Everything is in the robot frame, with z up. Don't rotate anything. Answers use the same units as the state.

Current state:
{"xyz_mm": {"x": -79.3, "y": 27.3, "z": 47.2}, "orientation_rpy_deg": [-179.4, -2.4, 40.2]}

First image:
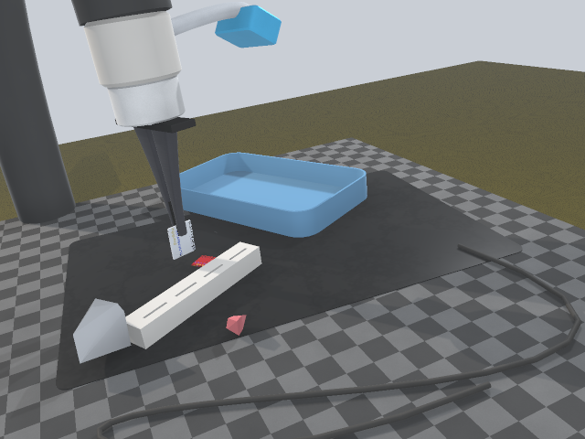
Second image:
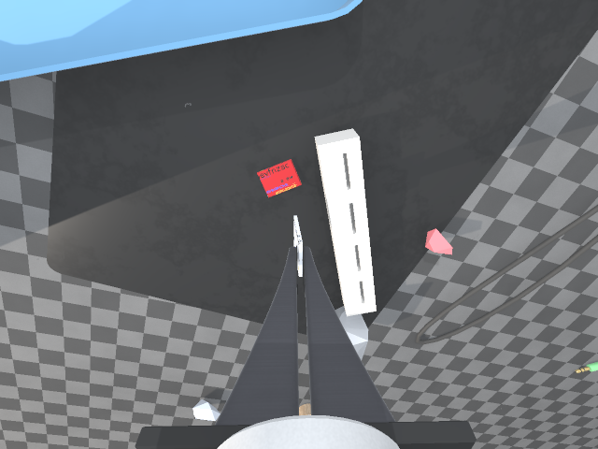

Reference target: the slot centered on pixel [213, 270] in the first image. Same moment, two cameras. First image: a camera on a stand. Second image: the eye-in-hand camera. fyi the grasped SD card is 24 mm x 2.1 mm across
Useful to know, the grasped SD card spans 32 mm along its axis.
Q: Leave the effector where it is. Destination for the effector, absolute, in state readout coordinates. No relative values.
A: {"x": -79.3, "y": 27.3, "z": 47.2}
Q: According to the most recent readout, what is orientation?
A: [-179.4, -2.4, 40.2]
